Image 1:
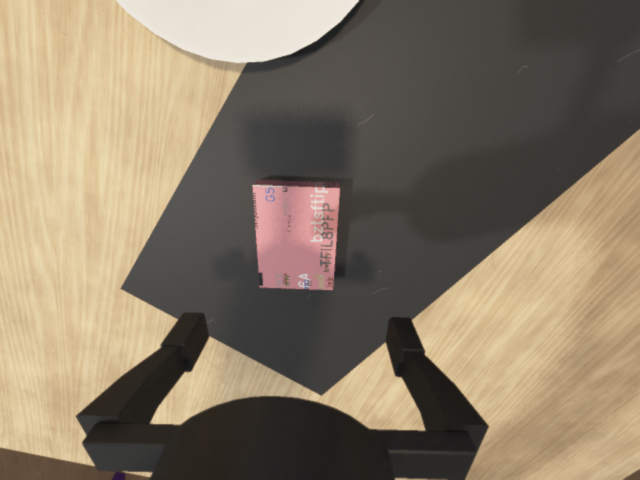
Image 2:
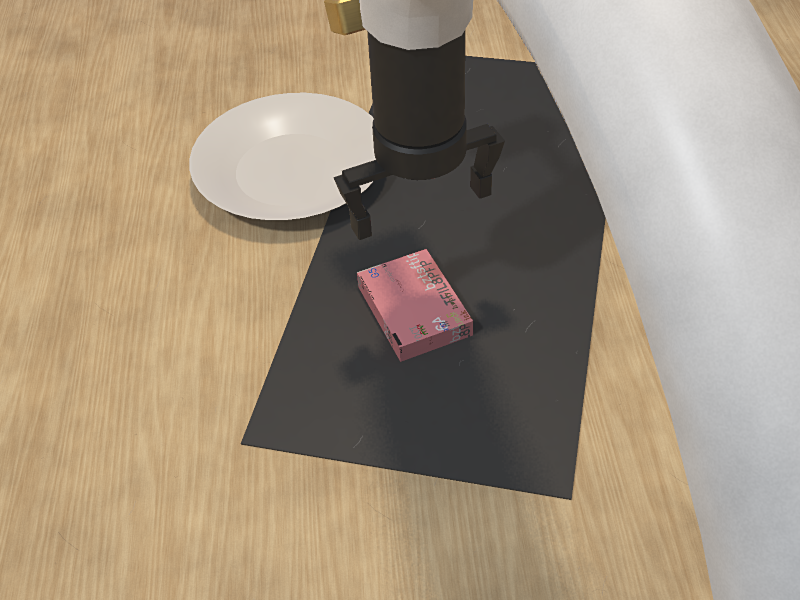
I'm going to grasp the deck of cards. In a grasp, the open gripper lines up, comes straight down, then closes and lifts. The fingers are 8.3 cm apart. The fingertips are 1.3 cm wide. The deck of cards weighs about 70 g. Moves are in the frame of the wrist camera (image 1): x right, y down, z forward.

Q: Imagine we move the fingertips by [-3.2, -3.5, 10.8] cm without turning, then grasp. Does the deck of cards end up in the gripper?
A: No

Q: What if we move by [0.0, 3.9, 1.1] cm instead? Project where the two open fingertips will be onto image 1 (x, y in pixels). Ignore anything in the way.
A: [216, 395] and [381, 399]

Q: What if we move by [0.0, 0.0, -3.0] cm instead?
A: [171, 352] and [408, 358]

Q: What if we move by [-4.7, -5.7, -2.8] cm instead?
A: [43, 192] and [275, 197]

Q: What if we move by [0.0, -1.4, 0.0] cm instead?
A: [207, 296] and [386, 300]

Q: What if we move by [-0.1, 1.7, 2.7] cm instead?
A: [226, 340] and [373, 343]

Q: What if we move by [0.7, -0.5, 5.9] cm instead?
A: [254, 291] and [376, 293]

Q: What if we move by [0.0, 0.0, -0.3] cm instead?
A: [204, 327] and [388, 331]

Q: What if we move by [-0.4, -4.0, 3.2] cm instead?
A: [224, 240] and [366, 243]
